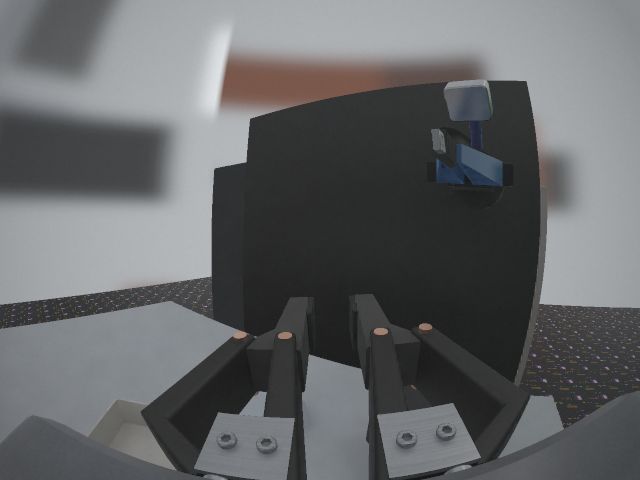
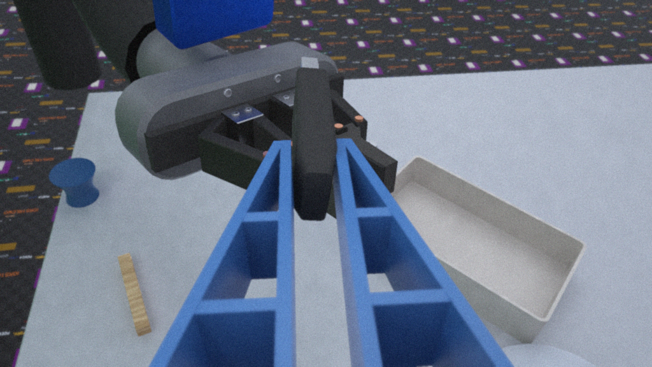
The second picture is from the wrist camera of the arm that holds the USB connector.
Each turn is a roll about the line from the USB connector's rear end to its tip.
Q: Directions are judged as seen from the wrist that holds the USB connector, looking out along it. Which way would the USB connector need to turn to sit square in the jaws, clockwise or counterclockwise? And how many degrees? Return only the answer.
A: counterclockwise, 7°
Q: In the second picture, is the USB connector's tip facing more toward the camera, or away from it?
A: away
